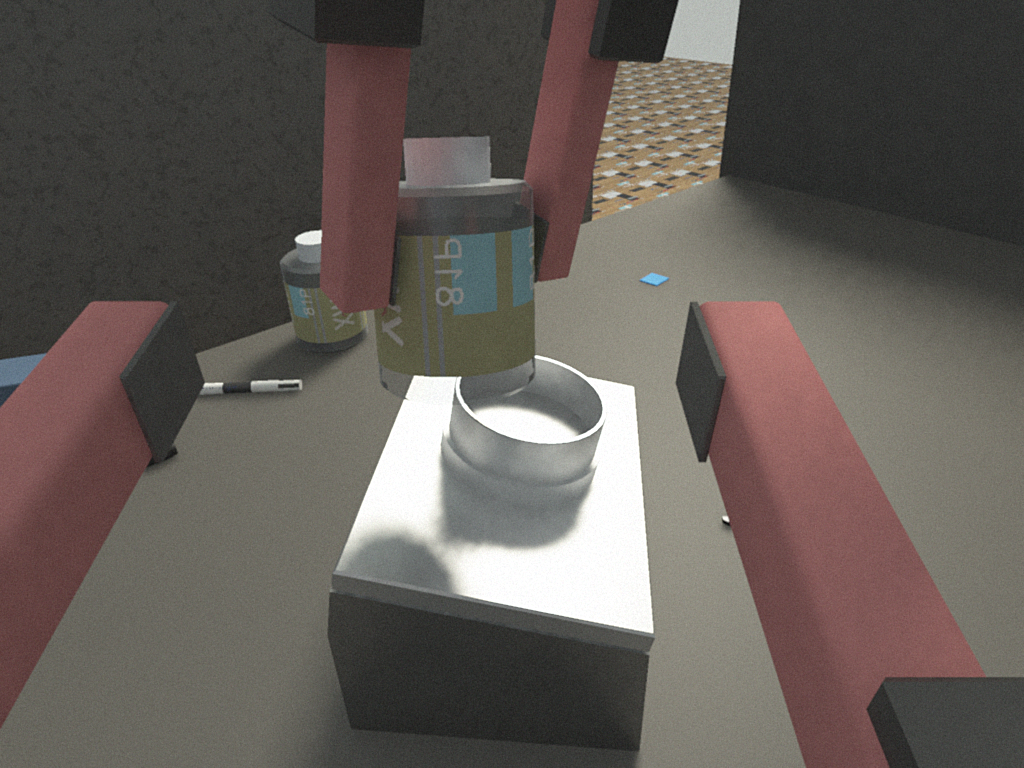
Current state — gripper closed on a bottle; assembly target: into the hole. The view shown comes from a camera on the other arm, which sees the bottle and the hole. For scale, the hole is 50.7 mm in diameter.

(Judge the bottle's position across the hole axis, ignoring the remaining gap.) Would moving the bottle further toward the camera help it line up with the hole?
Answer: No
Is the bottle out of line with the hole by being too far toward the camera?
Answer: Yes
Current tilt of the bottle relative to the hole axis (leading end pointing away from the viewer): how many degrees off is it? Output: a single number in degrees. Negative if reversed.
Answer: -14
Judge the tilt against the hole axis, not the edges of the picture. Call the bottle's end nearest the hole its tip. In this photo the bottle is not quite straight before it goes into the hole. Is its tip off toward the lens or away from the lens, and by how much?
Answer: Toward the lens, 14°
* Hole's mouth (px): (531, 394)
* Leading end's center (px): (458, 380)
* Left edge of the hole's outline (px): (459, 380)
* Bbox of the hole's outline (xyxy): [459, 355, 602, 440]
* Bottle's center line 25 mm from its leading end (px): (454, 299)
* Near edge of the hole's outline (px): (526, 438)
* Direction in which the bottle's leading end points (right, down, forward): [0.02, 0.95, 0.31]
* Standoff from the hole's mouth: 16.1 mm
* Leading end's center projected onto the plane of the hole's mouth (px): (451, 422)
